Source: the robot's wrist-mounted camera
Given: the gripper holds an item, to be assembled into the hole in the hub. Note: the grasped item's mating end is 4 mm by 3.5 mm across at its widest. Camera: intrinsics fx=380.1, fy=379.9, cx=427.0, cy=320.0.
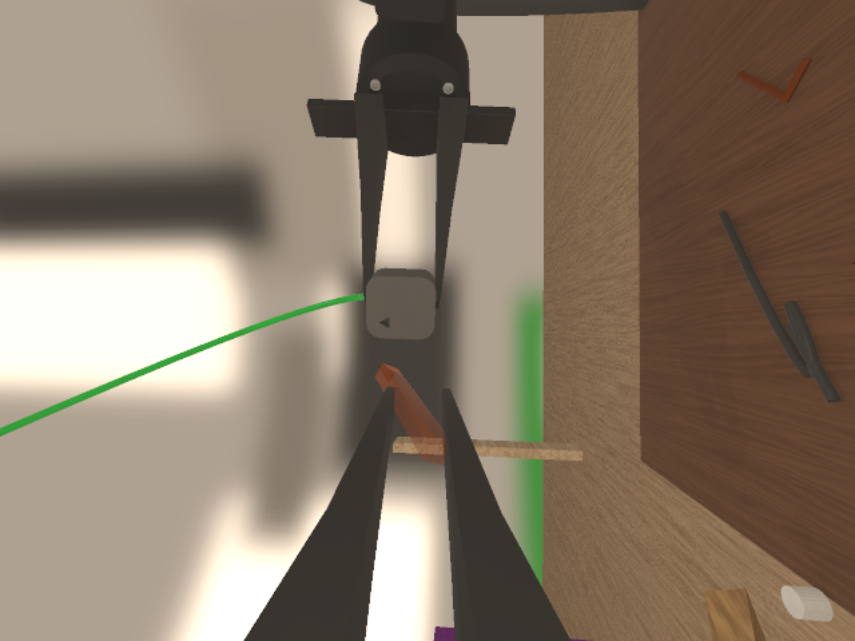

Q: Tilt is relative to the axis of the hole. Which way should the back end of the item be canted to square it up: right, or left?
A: It should be canted left.

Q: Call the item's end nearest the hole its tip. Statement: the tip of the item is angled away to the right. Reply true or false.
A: false

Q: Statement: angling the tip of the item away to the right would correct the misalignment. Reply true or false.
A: true

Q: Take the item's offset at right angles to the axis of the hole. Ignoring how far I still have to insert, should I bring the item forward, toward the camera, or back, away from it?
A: I should bring it forward.

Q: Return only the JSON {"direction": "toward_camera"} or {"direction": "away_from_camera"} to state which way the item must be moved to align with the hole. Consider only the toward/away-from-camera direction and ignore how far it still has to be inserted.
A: {"direction": "toward_camera"}

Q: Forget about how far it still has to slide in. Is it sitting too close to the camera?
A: No

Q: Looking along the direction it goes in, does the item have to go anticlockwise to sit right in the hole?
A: Yes

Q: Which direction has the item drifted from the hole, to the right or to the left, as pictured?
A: It has drifted to the right.

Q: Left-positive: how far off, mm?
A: -3.0 mm
